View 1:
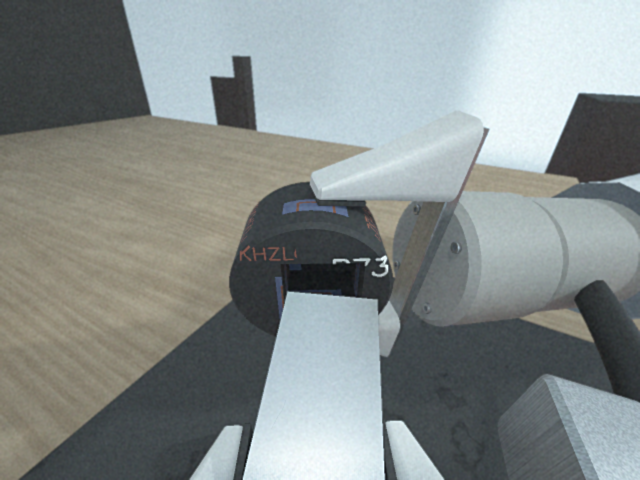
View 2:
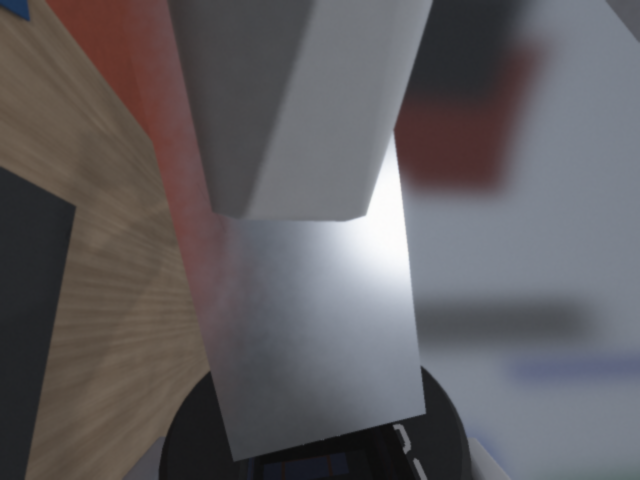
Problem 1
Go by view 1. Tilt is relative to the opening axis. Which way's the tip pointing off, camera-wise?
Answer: Toward the camera.

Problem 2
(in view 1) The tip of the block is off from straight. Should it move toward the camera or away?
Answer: away

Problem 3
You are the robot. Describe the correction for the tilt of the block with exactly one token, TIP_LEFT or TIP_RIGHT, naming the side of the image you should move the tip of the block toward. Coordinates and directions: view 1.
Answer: TIP_LEFT

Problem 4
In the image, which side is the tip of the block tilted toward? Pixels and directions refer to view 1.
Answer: Right

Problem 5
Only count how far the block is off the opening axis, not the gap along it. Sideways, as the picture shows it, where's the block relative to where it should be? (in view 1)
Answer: Too far right

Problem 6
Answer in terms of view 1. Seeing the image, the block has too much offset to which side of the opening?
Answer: The right
